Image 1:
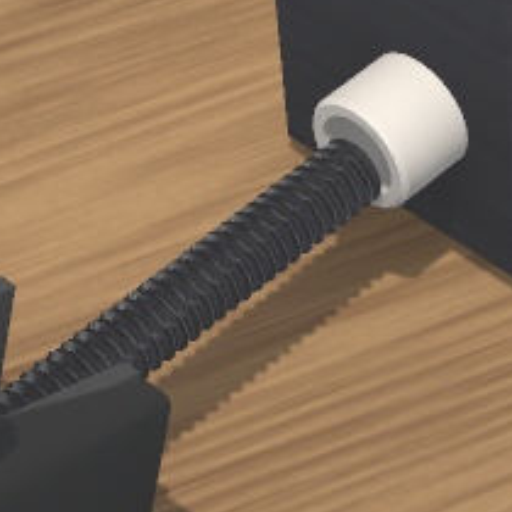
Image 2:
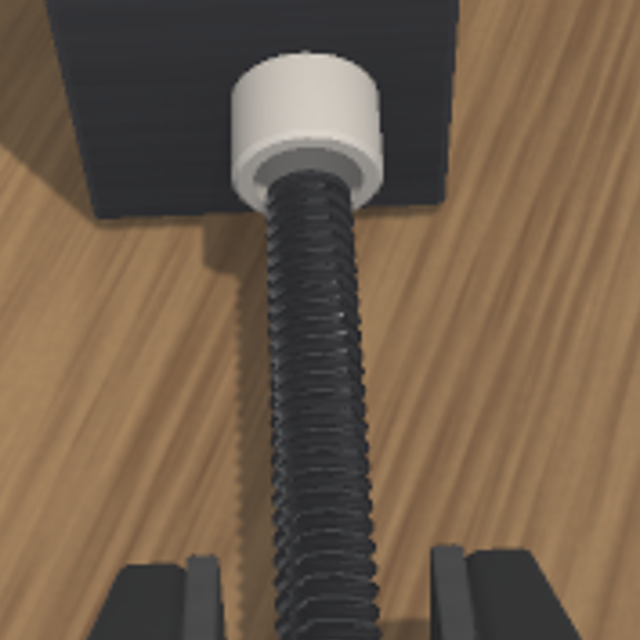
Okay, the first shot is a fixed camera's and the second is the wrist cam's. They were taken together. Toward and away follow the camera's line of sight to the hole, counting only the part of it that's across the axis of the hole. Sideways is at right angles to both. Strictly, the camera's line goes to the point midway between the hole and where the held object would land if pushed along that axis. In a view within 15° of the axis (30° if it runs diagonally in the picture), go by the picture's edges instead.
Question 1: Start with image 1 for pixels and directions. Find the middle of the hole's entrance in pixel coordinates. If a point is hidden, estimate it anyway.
[356, 156]
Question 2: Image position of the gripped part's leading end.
[356, 168]
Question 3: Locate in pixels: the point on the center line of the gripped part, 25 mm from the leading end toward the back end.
[112, 354]
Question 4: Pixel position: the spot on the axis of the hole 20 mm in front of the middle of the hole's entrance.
[164, 303]
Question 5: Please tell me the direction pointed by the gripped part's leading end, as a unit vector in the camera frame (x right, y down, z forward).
[0.59, -0.46, 0.66]
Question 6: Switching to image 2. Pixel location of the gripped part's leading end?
[308, 193]
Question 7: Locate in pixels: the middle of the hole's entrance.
[308, 181]
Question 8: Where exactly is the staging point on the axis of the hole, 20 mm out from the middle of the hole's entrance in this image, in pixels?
[320, 450]
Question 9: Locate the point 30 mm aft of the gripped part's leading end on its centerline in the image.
[327, 626]
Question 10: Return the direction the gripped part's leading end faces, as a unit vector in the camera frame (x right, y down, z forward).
[-0.03, -0.78, 0.63]
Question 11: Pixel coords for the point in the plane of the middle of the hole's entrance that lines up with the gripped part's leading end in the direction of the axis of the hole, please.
[308, 191]
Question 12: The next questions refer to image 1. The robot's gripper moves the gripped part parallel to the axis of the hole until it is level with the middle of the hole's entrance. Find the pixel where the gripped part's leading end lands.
[357, 167]
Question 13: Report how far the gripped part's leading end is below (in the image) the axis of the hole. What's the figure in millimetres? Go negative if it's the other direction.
1
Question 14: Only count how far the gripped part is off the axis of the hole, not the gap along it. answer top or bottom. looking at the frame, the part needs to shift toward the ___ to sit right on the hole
top
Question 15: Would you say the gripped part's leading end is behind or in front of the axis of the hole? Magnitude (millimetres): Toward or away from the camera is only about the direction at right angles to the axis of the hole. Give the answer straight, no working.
behind, 1 mm
